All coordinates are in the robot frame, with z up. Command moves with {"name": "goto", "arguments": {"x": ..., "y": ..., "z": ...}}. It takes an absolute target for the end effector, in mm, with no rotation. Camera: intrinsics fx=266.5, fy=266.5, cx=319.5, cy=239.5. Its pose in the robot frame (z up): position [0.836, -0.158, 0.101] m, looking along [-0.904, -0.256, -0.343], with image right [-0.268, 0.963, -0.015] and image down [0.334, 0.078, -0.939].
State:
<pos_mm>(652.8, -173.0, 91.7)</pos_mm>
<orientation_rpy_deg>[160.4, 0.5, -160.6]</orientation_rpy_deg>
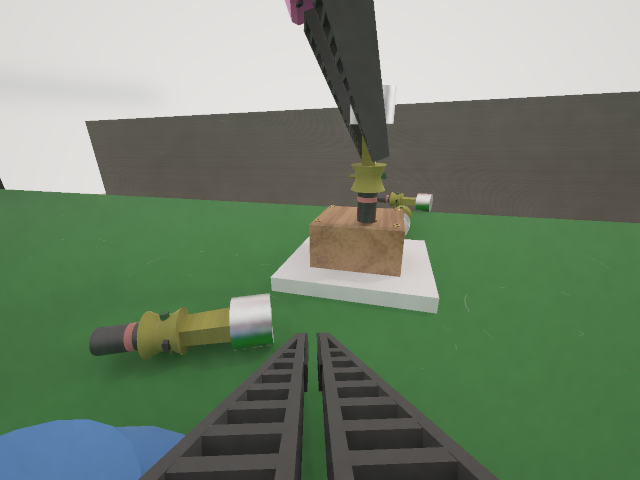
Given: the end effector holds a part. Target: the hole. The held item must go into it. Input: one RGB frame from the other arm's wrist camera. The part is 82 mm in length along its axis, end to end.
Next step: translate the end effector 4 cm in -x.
{"name": "goto", "arguments": {"x": 612.8, "y": -173.0, "z": 91.7}}
